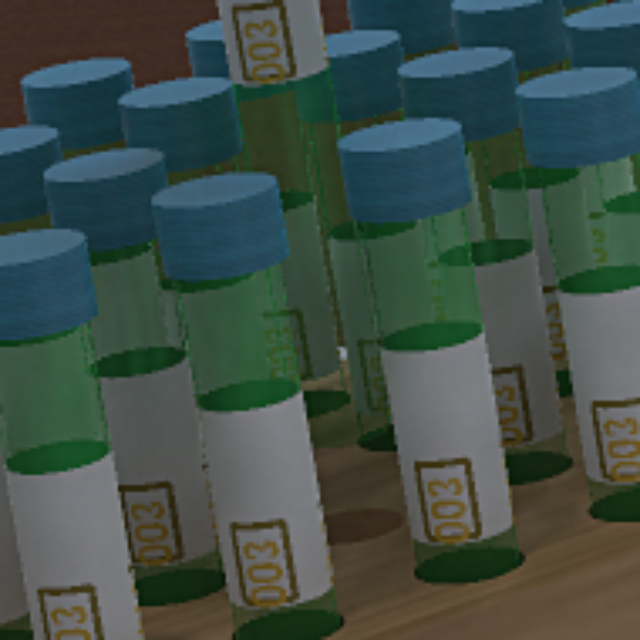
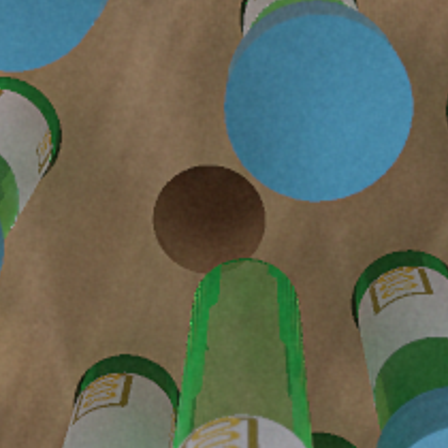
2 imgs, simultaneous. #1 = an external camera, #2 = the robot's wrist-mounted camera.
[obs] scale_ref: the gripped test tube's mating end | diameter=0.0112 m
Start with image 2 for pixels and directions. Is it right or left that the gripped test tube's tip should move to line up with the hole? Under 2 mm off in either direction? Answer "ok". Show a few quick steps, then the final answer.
Tip at [245, 306], hole at [209, 220]
Gap along the axis ≈ 8.5 mm
Pushed straight in, it lands at [246, 281]
Its miss has a component of 41.0 px right
Scale that way ≈ 9.18 px/mm
Offset = 41.0 / 9.18 = 4.5 mm
Answer: Left
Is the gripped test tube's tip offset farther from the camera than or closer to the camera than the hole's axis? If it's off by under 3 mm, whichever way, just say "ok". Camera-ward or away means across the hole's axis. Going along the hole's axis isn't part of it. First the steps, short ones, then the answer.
Image 2: tip at [245, 306], hole at [209, 220]
Image 1: tip at [343, 434], hole at [351, 526]
Let g be the gap along the axis, d the offset away from image 2's camera, and s the offset to the right in image 2
s ≈ 4.5 mm
In image 2 it looks 8.5 mm out along the axis: 0.27 g + 0.96 d - 0.05 s = 8.5
In image 1 it looks 10.5 mm out along the axis: 0.96 g + 0.23 d + 0.19 s = 10.5
Solving: g = 8.4 mm, d = 6.7 mm
Answer: Farther
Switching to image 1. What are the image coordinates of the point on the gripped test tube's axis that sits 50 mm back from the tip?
[269, 12]
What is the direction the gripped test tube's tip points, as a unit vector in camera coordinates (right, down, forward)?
[0.18, 0.98, 0.12]
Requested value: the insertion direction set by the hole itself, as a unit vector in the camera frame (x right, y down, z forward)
[0.17, 0.98, 0.11]
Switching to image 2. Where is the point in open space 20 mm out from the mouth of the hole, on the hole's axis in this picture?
[202, 277]
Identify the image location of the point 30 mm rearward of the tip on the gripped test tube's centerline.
[243, 417]
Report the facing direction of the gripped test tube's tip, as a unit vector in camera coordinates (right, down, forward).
[0.01, -0.32, 0.95]
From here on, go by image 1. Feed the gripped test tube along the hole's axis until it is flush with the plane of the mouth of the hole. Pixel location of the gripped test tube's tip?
[355, 504]
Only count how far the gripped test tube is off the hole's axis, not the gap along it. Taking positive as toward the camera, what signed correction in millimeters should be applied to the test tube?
+8.0 mm
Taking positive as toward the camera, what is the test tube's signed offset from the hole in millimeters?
-8.0 mm
